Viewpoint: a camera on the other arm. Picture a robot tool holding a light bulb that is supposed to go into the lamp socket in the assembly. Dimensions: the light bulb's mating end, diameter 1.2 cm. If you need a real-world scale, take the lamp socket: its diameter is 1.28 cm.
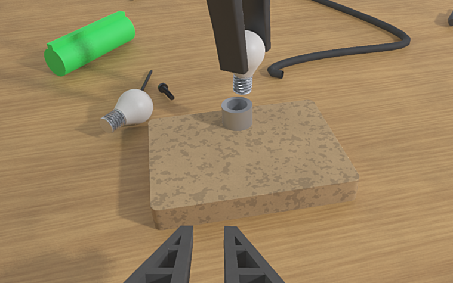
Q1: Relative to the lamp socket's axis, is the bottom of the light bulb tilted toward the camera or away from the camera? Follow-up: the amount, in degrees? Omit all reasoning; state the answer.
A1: Toward, 1°

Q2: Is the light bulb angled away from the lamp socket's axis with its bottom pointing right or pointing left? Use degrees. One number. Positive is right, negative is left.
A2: -5

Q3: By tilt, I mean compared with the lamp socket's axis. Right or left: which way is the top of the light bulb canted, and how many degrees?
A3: Right, 5 degrees

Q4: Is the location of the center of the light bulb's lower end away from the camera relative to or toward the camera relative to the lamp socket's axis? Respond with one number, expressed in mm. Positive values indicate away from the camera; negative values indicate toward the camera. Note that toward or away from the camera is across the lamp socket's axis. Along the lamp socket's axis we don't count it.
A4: +12.7
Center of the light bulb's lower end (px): (241, 90)
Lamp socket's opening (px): (236, 104)
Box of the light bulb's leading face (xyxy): [232, 86, 251, 95]
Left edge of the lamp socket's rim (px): (226, 104)
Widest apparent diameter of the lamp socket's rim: 21 px
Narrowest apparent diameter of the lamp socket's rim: 11 px
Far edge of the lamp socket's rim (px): (236, 99)
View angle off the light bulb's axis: 61°
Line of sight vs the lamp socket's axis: 58°
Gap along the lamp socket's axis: 2.2 mm
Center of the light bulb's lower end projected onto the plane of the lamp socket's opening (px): (242, 93)
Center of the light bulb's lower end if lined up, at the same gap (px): (236, 101)
